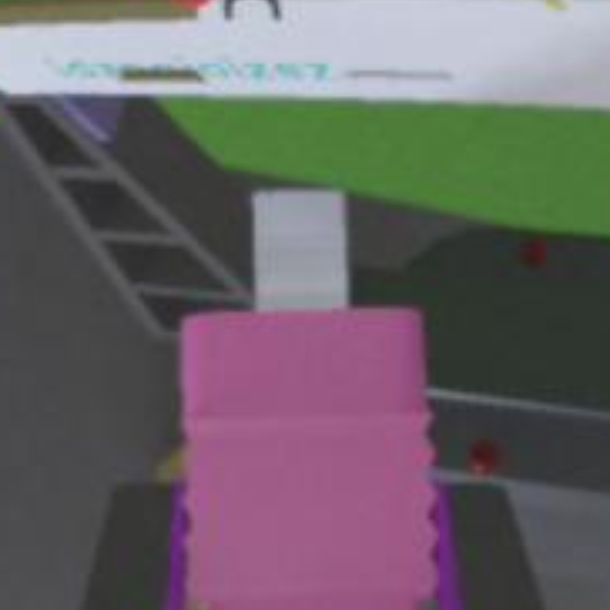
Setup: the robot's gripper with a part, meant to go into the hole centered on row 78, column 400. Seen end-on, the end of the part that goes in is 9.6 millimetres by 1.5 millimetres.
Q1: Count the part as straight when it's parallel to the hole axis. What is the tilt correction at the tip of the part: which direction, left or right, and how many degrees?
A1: Right, 14.1°
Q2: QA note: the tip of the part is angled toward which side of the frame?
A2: Left
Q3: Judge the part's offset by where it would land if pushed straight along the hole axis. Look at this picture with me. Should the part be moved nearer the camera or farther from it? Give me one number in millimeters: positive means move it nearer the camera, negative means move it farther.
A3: +21.9 mm
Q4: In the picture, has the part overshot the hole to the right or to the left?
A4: It has overshot to the left.
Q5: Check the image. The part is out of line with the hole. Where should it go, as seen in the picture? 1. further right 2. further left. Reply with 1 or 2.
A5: 1
